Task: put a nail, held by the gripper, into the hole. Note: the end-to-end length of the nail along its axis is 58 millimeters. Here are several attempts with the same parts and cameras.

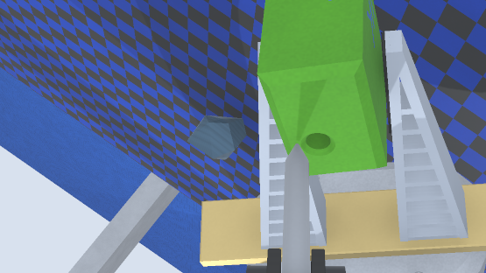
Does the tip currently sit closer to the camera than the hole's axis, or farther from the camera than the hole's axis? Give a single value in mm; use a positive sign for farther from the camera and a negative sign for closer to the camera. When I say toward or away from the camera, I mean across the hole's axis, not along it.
0
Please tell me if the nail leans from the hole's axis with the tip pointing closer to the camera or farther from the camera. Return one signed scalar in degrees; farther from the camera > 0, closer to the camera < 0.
18
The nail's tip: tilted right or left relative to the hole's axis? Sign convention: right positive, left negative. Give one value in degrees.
-2
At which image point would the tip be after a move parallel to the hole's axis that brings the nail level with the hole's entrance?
[297, 143]
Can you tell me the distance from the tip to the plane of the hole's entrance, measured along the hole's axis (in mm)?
0 mm

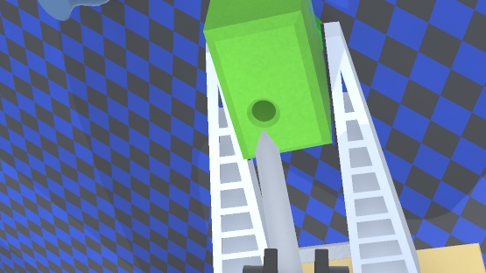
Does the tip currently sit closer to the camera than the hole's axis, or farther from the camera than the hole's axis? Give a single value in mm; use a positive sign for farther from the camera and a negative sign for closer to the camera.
-1
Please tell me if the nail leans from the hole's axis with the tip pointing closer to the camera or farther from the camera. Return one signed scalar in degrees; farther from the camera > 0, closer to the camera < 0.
-4
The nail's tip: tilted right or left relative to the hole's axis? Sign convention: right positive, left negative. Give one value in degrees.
-8
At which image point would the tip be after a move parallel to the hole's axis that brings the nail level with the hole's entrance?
[265, 107]
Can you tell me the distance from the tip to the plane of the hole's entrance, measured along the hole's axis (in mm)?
10 mm

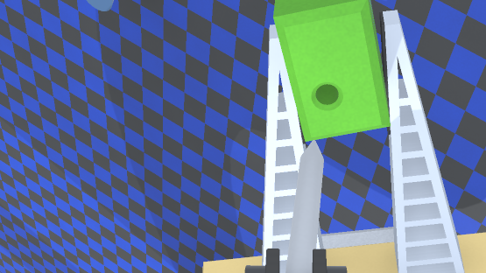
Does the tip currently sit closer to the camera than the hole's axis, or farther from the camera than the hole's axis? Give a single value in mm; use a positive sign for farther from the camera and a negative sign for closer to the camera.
0
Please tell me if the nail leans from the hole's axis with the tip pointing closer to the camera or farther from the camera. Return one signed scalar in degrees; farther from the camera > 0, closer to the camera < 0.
-1
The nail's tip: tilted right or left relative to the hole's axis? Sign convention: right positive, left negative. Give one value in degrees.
3
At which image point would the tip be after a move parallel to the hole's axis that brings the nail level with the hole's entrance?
[314, 97]
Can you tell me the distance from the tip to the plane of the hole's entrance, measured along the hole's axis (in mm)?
19 mm

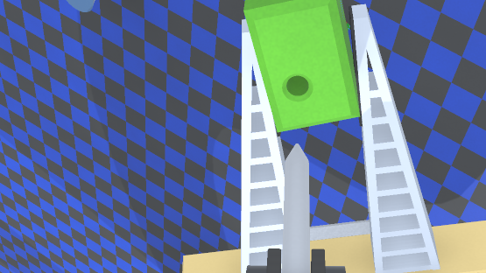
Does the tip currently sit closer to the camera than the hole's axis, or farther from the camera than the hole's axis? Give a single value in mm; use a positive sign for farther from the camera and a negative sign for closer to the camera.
0
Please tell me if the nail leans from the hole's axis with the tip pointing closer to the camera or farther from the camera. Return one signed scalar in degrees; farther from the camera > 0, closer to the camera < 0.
0
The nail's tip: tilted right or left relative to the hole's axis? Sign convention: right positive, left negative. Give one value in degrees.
0
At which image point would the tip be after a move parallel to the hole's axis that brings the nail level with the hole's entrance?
[297, 87]
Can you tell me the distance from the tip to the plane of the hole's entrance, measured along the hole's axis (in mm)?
25 mm
